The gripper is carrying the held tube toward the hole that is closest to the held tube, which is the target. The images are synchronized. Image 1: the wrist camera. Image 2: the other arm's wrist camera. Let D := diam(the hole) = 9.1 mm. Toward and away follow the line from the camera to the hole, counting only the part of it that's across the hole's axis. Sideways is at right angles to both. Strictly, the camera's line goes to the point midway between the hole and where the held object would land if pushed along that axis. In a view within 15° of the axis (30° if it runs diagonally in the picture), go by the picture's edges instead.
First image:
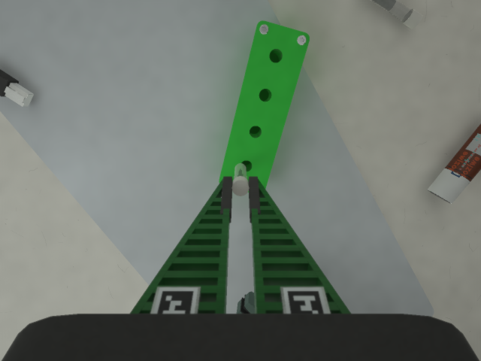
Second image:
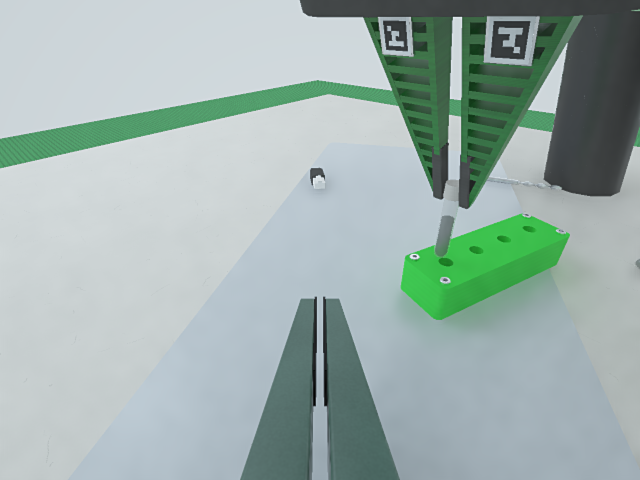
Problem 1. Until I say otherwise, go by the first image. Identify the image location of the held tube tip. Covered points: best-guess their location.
[240, 167]
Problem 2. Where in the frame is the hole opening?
[246, 166]
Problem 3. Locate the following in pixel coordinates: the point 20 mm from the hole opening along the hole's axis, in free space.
[246, 172]
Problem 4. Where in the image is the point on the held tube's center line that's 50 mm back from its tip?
[240, 187]
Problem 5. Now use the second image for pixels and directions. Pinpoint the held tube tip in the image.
[439, 256]
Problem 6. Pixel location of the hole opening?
[445, 262]
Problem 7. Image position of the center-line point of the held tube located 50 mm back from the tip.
[455, 184]
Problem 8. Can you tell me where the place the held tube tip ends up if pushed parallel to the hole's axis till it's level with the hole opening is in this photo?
[439, 259]
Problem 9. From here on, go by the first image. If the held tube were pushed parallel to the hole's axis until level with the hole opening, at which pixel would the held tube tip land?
[240, 166]
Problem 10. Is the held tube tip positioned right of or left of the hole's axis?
Left
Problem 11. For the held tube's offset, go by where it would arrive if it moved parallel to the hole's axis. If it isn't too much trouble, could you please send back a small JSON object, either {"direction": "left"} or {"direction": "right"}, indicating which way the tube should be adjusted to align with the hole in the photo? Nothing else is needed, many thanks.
{"direction": "right"}
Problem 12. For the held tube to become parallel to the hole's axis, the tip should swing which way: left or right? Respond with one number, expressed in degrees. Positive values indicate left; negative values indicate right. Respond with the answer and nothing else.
0.0
